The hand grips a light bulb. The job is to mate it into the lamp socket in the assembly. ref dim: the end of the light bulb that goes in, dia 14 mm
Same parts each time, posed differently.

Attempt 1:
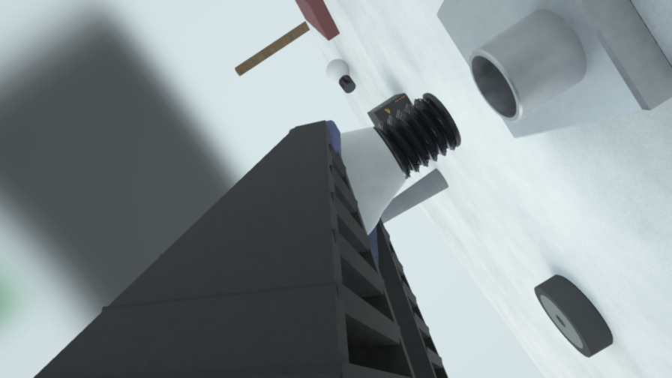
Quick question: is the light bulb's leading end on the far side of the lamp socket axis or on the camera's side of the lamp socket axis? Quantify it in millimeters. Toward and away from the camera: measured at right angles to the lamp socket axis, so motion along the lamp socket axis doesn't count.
0.0 mm

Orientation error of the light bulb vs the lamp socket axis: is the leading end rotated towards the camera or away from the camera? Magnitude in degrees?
0°

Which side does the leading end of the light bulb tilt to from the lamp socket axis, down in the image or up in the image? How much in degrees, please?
0°

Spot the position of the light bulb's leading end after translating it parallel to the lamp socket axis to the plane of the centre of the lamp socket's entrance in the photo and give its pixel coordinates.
(493, 87)

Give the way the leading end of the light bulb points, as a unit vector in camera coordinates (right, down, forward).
[0.84, -0.54, -0.05]

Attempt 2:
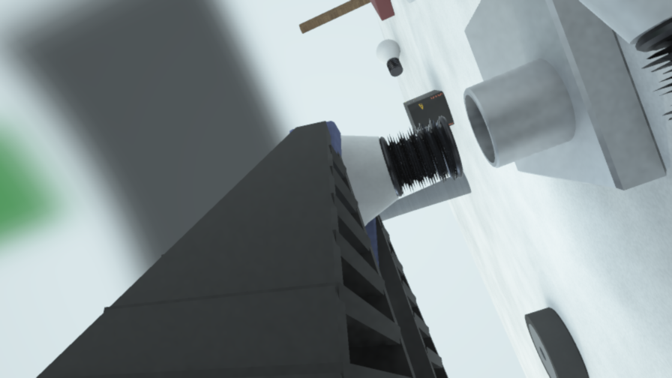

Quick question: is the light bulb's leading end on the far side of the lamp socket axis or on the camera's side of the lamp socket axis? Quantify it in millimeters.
camera's side, 1.3 mm

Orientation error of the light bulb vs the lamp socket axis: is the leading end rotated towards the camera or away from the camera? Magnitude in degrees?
towards, 1°

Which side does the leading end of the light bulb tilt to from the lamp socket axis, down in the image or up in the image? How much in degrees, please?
down, 3°

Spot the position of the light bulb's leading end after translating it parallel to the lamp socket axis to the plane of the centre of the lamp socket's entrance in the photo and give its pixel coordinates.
(482, 134)

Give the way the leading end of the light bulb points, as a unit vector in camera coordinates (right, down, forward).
[0.94, -0.31, -0.18]

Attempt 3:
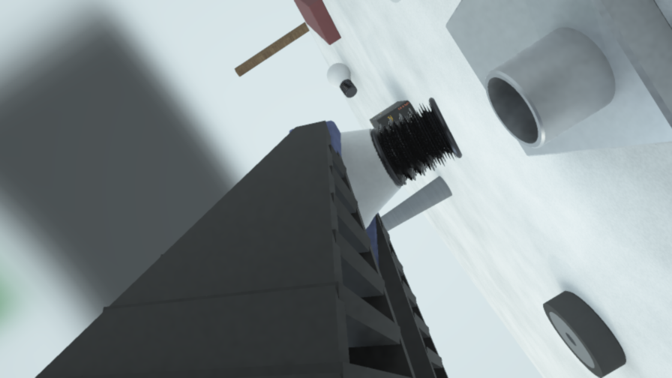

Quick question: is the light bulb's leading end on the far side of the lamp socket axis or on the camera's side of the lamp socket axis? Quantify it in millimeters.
far side, 0.3 mm

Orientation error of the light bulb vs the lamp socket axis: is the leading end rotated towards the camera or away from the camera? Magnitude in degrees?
towards, 14°

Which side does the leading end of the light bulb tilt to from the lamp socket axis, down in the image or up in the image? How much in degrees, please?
down, 6°

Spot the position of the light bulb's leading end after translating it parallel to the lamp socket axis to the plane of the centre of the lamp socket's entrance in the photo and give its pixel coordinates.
(499, 93)

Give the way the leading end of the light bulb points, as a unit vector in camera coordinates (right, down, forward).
[0.85, -0.43, -0.29]

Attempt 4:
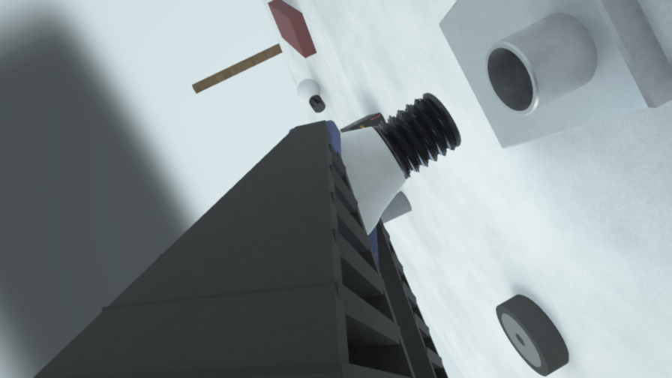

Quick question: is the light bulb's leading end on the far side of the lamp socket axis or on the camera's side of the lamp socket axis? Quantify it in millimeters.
camera's side, 2.6 mm

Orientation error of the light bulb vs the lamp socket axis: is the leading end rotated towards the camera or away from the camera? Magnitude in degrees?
towards, 8°

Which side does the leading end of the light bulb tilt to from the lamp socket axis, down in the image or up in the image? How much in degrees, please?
up, 5°

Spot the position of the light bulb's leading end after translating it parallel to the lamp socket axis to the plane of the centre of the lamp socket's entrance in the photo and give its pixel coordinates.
(516, 81)

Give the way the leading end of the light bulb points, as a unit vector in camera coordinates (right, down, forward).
[0.84, -0.54, -0.05]
